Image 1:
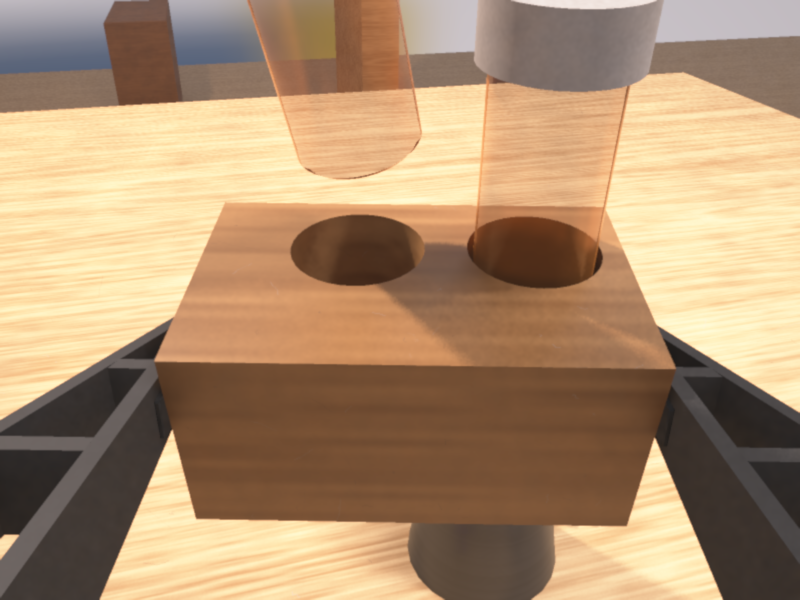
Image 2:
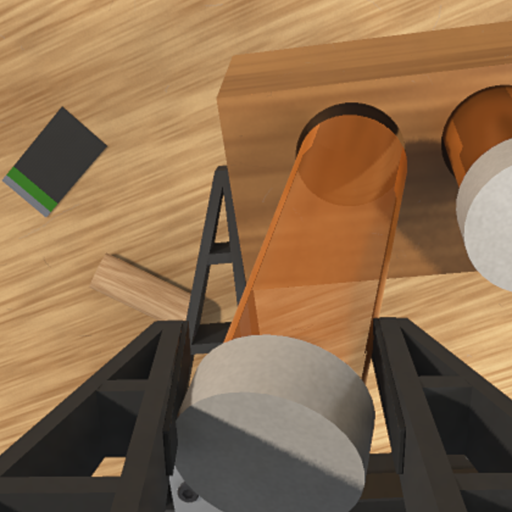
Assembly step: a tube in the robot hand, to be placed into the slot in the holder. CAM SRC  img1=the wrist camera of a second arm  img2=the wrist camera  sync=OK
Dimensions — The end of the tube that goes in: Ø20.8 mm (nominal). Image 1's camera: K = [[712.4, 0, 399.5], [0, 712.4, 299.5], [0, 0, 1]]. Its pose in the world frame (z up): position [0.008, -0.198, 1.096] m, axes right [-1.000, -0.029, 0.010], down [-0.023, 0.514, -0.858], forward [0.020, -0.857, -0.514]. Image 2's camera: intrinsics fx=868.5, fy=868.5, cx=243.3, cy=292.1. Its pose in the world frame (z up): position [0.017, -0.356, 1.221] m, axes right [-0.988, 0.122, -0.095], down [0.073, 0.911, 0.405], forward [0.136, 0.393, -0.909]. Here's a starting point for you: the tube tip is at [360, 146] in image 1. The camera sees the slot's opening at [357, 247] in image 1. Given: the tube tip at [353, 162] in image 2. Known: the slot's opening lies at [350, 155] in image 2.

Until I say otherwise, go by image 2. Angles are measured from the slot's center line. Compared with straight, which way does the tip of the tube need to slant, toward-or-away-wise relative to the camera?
Away from the camera

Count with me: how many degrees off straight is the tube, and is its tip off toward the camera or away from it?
8 degrees, toward the camera.

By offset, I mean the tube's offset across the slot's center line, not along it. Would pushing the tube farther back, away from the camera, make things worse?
No

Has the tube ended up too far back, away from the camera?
No

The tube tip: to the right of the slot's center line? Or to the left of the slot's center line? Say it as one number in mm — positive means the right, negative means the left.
0.5

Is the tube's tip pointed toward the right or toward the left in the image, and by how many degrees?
Toward the right, 10°

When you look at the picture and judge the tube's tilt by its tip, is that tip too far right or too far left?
The tip is too far right.

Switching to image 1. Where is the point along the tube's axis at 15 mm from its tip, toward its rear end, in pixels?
[339, 60]

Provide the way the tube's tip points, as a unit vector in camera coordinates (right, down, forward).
[0.17, 0.71, 0.68]

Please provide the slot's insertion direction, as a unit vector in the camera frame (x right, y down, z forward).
[0.00, 0.81, 0.59]

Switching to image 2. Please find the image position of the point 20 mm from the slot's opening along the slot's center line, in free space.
[352, 192]

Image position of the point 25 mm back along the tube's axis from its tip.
[331, 234]

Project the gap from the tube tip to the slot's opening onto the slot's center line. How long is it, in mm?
16.6 mm

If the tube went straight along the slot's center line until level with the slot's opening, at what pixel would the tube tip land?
[351, 133]

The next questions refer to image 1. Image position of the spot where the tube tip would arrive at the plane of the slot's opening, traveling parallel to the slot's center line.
[363, 233]

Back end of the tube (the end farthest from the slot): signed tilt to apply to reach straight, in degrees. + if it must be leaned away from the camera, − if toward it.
7°

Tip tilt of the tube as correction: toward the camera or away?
As correction, the tip should be tilted 7° toward the camera.
